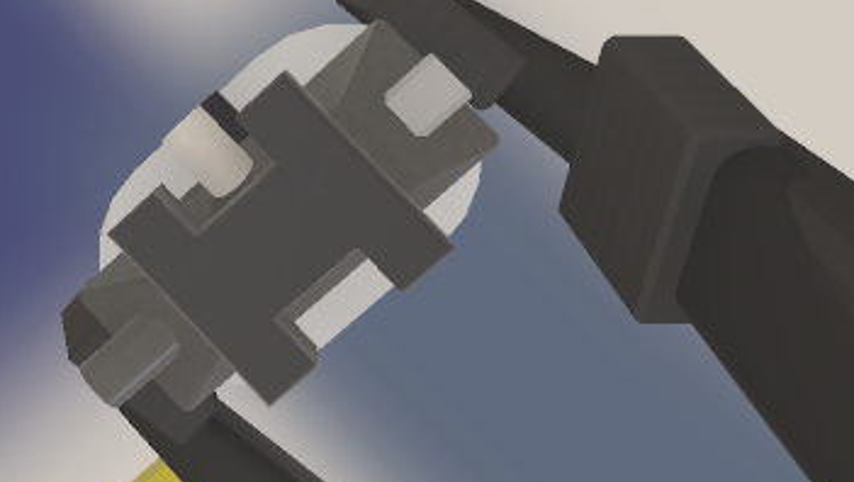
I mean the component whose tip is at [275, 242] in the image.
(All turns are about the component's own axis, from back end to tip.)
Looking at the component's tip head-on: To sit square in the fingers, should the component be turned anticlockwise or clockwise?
anticlockwise
